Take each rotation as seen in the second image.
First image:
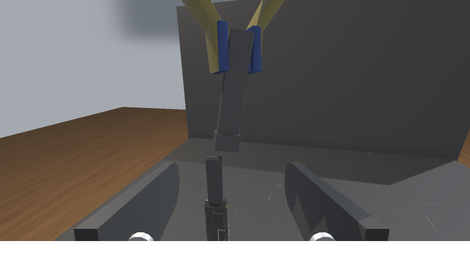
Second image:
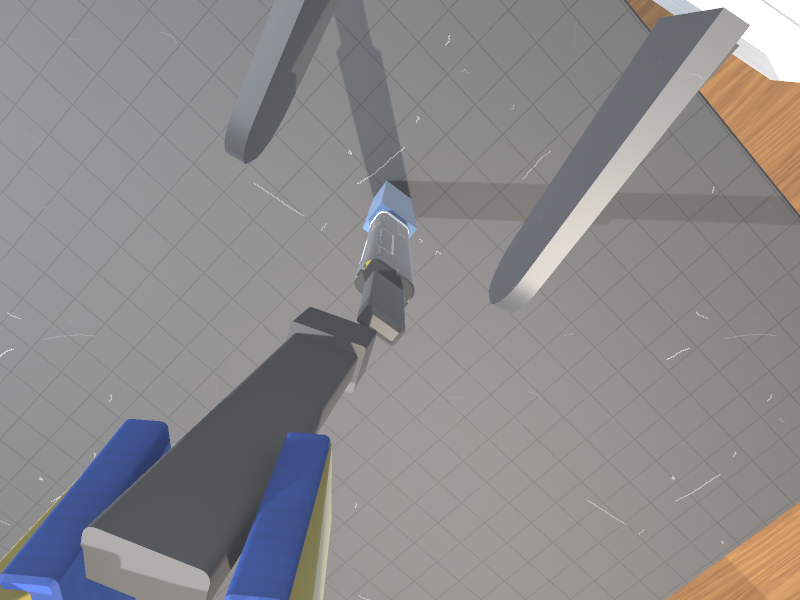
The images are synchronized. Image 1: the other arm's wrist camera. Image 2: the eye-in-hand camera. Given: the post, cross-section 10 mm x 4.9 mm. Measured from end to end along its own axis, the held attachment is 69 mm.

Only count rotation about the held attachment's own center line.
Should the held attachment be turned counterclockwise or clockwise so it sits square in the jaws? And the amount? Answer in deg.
counterclockwise, 13.4 degrees
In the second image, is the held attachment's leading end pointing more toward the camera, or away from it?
away
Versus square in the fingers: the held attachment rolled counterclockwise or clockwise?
clockwise
